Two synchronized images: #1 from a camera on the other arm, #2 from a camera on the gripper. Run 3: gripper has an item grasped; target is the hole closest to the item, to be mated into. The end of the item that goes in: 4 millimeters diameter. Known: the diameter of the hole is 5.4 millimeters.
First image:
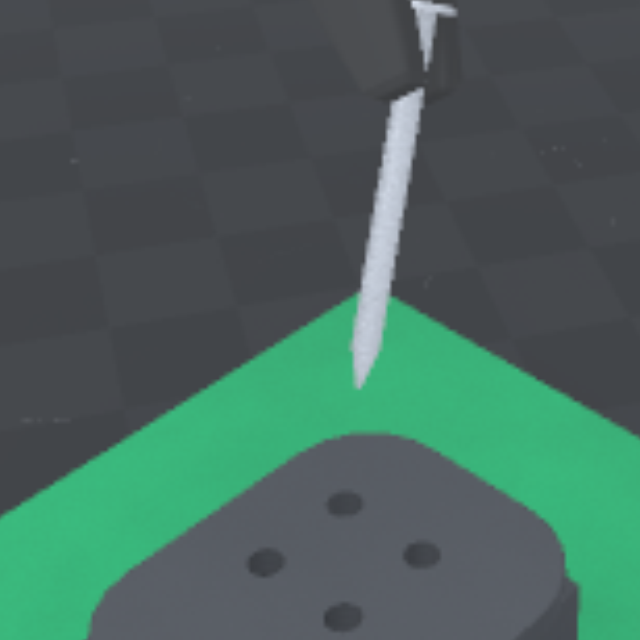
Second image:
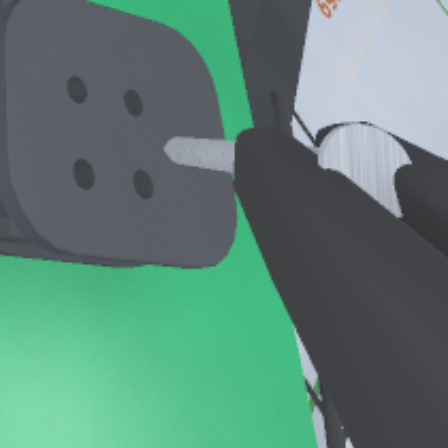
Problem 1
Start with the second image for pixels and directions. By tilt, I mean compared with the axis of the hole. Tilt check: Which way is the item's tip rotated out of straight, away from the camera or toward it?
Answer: The tip is rotated 31° away from the camera.
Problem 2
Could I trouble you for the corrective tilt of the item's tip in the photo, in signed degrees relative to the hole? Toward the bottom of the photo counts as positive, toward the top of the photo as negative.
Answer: +5°
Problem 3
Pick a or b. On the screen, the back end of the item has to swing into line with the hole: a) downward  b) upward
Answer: b
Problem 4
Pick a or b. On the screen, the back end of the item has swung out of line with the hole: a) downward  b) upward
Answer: a
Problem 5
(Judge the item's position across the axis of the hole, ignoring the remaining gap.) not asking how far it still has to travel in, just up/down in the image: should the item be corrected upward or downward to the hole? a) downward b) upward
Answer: a
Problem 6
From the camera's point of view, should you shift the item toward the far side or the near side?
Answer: The far side
